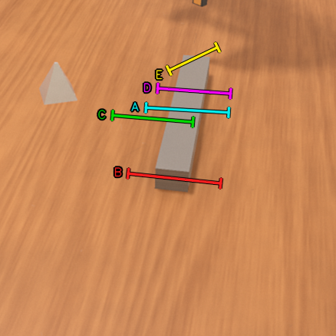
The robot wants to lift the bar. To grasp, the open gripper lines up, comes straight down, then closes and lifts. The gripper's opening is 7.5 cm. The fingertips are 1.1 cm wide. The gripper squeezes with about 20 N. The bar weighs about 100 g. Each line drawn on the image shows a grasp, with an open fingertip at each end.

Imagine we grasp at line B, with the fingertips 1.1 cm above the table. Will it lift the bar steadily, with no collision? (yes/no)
yes
